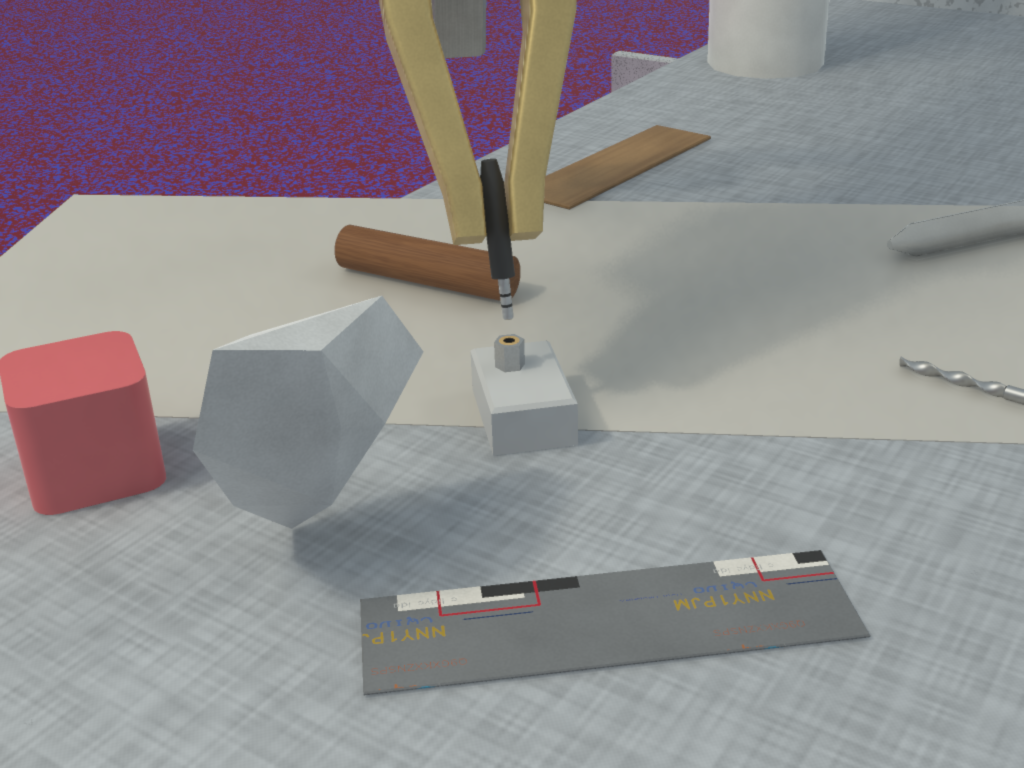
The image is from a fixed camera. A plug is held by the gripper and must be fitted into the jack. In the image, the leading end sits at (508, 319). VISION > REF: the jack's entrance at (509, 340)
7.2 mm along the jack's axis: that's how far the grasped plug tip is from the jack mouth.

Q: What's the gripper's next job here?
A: Tilt the plug's upper end 5° right and 10° to the near side, pivoting on its leading end. Shift the plug 0.8 mm to the near side. Then push it straight in.
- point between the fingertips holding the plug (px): (496, 238)
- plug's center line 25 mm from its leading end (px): (499, 242)
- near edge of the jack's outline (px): (509, 343)
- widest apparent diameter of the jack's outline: 12 px
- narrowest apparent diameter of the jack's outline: 6 px
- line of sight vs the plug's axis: 74°
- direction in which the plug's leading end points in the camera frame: [0.11, 0.94, 0.33]
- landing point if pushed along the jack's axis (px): (509, 339)
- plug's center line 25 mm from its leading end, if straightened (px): (505, 245)
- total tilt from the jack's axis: 11°
